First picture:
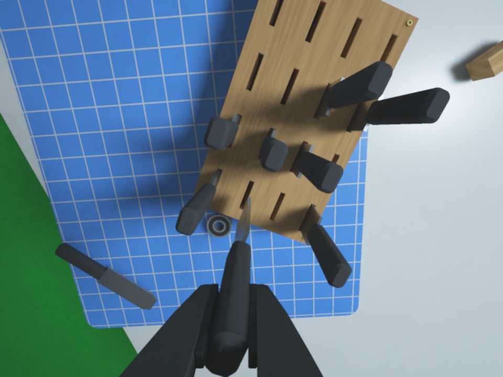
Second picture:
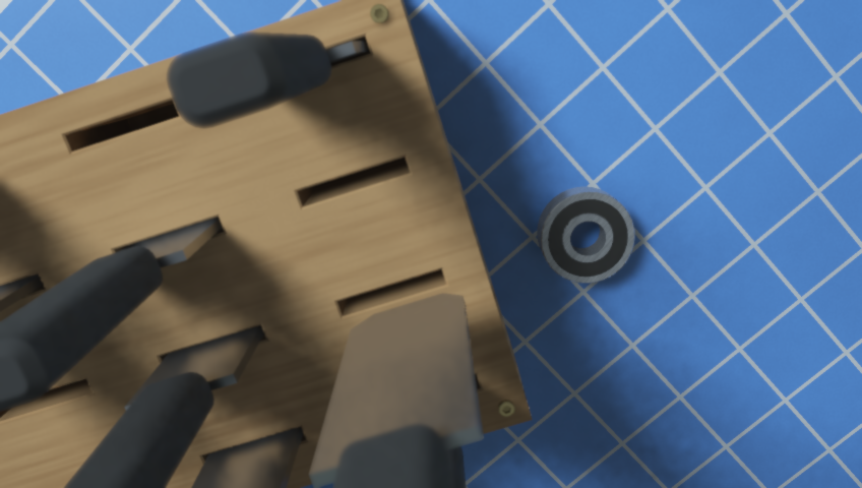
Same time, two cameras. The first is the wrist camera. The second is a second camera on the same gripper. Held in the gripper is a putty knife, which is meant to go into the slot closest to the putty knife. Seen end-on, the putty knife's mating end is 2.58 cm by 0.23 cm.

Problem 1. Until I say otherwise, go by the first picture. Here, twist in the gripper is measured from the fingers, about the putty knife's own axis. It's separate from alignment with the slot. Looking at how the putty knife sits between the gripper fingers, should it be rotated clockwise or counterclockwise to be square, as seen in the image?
Counterclockwise
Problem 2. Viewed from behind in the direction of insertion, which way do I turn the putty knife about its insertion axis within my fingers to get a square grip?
Anticlockwise
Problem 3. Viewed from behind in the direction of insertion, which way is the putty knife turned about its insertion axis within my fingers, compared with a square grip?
Clockwise
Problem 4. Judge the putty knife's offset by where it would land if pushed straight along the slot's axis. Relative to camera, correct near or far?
Near
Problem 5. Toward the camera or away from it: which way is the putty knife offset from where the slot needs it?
Away
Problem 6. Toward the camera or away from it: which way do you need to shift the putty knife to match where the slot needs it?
Toward
